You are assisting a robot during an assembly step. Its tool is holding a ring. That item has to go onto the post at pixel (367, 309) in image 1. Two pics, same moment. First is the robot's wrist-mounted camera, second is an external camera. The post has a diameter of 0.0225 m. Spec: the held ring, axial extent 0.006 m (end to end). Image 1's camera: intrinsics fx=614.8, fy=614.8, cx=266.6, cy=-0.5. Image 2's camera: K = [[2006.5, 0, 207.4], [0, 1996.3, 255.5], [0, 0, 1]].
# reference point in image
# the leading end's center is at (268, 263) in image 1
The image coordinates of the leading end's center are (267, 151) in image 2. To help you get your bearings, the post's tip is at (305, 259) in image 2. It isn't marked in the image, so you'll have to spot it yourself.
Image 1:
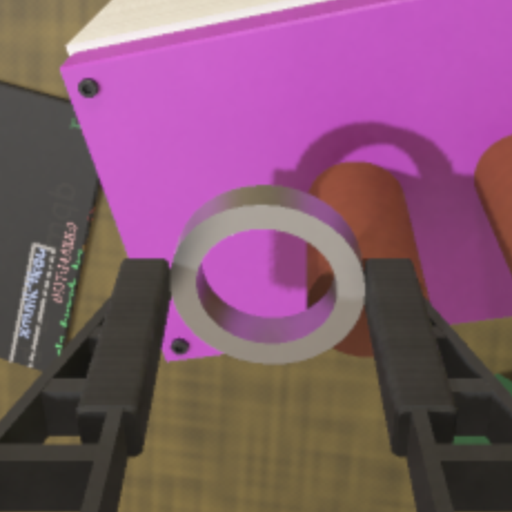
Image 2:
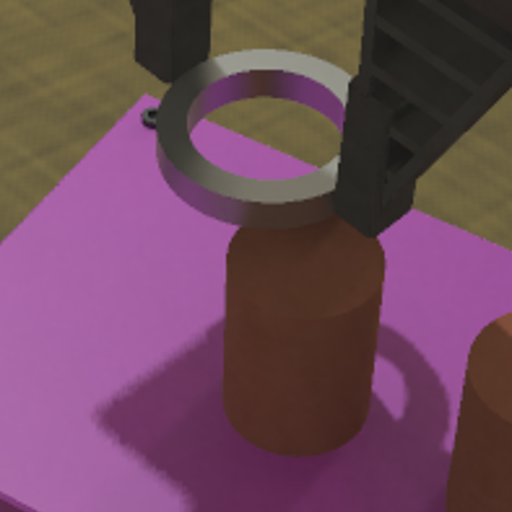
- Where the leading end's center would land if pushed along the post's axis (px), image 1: (269, 256)

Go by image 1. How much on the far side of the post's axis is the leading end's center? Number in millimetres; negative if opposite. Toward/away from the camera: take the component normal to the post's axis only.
-11

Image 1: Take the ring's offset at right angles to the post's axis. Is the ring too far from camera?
No
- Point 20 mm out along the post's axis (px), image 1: (379, 413)
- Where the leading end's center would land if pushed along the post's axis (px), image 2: (266, 160)

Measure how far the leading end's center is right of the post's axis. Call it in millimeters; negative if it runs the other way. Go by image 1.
-18

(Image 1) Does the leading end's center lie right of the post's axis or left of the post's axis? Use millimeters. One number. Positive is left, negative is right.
18
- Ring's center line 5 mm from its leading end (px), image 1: (266, 285)
